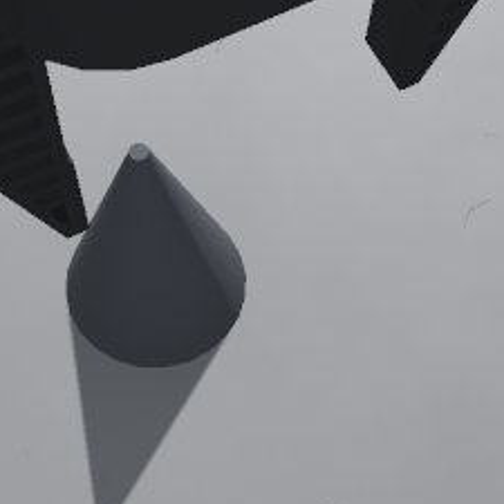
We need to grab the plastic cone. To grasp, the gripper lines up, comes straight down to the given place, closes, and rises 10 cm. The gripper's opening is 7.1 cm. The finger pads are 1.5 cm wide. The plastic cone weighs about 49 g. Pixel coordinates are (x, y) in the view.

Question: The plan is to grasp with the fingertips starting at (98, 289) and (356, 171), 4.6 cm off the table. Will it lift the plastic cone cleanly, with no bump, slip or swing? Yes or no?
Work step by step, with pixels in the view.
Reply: Way in: clear.
The fingers overlap it by 0.9 cm from their tips.
They only catch its edge, so the first finger pushes it aside.
Answer: No
